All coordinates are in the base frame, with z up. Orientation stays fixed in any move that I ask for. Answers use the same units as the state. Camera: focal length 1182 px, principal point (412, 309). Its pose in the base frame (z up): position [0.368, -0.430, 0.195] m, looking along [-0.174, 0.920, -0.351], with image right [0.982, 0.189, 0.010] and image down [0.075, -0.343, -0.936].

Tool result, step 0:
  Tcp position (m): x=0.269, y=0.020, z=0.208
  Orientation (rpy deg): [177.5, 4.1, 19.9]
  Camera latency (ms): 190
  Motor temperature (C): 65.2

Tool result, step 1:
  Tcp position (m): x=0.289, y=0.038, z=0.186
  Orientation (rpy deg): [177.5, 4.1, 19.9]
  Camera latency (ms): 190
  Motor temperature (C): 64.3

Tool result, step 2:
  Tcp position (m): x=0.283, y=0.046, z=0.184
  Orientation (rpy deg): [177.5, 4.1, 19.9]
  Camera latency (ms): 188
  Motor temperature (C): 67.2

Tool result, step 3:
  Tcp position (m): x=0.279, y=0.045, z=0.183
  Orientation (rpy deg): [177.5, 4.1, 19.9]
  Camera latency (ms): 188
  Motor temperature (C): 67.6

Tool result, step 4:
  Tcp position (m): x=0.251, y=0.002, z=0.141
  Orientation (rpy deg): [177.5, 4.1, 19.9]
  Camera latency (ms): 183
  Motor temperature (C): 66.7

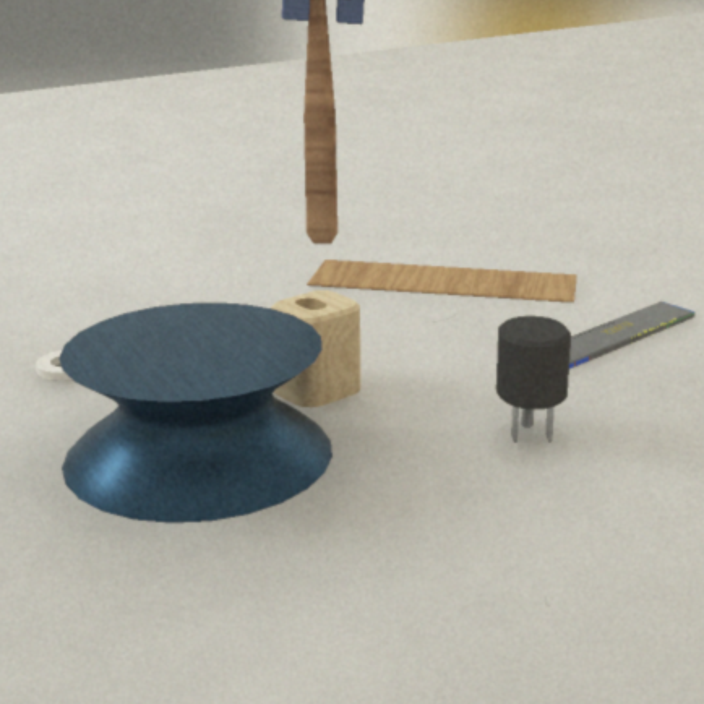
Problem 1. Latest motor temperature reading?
66.7 C
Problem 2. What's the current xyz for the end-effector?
x=0.251, y=0.002, z=0.141
